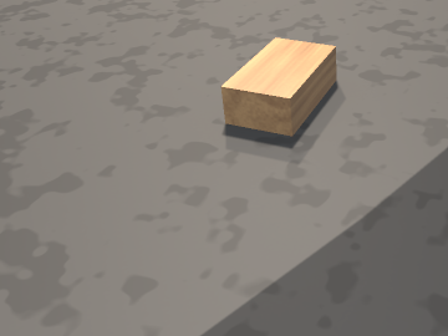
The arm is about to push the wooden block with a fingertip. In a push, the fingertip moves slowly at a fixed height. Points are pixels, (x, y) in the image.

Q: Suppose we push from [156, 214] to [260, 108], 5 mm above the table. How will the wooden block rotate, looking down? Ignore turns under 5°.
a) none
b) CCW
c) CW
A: a
